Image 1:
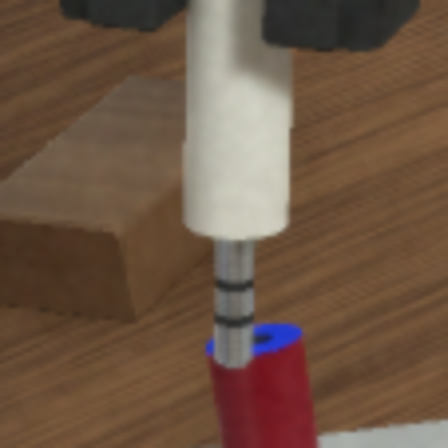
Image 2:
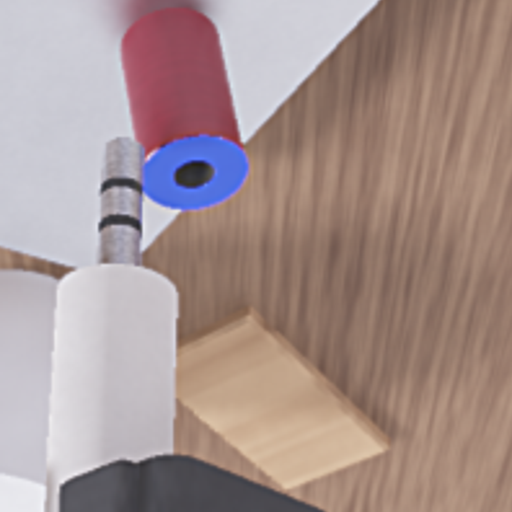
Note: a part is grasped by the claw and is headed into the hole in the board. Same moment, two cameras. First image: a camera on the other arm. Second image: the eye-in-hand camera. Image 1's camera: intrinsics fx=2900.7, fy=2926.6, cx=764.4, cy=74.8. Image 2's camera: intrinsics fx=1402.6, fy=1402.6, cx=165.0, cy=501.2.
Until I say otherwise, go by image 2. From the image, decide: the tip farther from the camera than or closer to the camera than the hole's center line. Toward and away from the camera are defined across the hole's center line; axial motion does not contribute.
Closer
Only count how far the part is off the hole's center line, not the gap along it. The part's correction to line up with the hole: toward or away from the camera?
Away
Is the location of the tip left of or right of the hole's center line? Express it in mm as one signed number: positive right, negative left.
-5
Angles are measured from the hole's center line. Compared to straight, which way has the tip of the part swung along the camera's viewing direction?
Toward the camera
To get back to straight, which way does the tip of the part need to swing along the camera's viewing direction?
Away from the camera
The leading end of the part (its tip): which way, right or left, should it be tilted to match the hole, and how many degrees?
Left, 10.0°
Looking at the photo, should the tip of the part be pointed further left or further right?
It should be pointed further left.
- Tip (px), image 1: (233, 362)
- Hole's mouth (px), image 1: (253, 340)
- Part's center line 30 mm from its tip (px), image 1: (239, 54)
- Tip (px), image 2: (123, 145)
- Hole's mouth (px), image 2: (194, 174)
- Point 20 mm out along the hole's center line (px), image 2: (230, 368)
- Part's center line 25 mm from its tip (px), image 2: (111, 421)
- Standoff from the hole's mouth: 0 mm
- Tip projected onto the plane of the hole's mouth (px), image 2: (123, 142)
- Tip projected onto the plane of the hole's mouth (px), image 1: (233, 366)
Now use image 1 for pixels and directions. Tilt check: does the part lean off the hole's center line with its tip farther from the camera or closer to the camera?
Farther
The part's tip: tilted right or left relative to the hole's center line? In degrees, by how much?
Left, 9.5 deg
